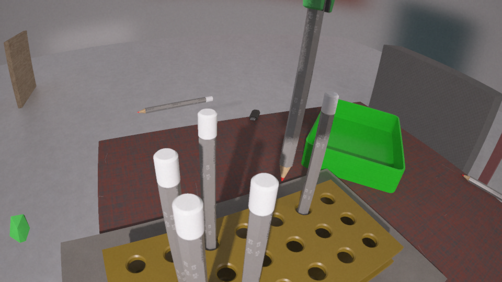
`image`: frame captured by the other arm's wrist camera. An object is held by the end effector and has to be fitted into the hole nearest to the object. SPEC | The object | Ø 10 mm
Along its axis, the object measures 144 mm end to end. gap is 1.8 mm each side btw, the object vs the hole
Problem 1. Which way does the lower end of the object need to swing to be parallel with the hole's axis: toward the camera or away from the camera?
away

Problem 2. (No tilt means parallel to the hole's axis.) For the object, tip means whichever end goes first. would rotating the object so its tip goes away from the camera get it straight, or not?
yes

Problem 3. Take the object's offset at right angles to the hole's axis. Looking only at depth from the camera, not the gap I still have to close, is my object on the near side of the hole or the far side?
It's on the near side.

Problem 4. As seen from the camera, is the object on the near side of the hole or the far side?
near

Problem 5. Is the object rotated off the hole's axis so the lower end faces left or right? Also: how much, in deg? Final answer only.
left, 1.8°

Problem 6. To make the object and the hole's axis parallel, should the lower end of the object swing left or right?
right

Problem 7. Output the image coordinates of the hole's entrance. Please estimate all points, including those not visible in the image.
(275, 219)

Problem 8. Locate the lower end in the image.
(281, 180)

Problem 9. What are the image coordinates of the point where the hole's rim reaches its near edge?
(274, 225)

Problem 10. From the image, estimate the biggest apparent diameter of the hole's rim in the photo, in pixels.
17 px

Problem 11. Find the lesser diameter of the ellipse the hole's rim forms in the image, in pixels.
12 px

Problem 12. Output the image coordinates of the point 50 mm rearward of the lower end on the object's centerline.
(296, 115)

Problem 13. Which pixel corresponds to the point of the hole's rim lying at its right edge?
(283, 220)

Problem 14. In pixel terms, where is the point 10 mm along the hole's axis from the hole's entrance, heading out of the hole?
(277, 211)

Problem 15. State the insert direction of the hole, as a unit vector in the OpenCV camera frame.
[-0.08, 0.85, 0.53]

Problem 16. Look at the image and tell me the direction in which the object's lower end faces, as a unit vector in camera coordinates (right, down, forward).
[-0.12, 0.88, 0.46]

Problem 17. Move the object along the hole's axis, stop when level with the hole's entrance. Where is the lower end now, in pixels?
(273, 222)

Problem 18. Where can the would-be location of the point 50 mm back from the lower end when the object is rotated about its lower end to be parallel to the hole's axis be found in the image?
(293, 118)
